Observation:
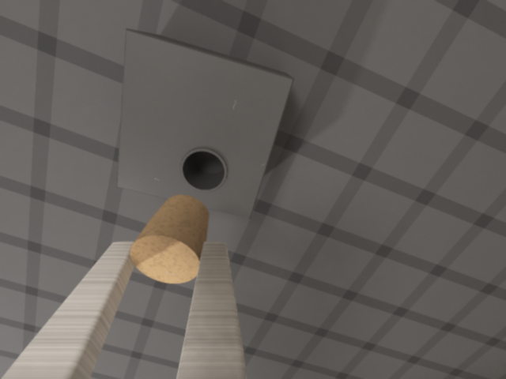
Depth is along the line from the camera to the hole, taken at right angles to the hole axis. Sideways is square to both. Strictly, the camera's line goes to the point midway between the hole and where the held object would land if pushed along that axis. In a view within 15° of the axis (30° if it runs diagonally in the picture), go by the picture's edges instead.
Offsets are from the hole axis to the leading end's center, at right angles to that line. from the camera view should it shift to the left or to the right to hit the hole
to the left

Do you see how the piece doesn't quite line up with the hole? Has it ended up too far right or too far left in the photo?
It's ended up too far right.

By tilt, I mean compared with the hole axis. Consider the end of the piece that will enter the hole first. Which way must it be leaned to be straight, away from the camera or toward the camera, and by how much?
Away from the camera, 10°

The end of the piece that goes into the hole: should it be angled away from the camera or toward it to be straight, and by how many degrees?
Away from the camera, 10°

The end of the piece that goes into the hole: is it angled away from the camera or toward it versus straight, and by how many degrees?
Toward the camera, 10°
